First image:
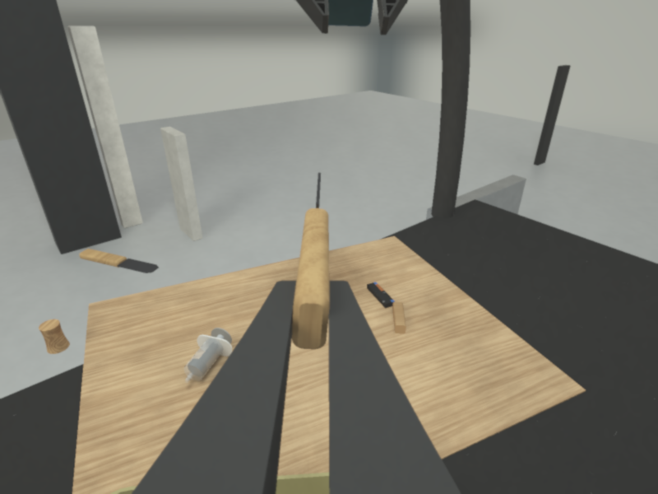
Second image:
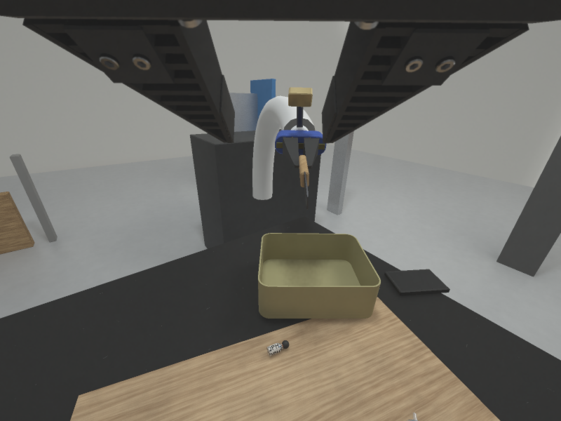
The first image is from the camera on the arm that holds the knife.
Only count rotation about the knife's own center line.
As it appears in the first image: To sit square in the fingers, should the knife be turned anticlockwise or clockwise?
anticlockwise
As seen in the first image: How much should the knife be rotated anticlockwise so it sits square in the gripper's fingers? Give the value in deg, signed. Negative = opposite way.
4
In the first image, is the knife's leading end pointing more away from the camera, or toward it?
away
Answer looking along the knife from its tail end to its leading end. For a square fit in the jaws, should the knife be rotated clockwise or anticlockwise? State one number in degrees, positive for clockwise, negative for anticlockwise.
-4
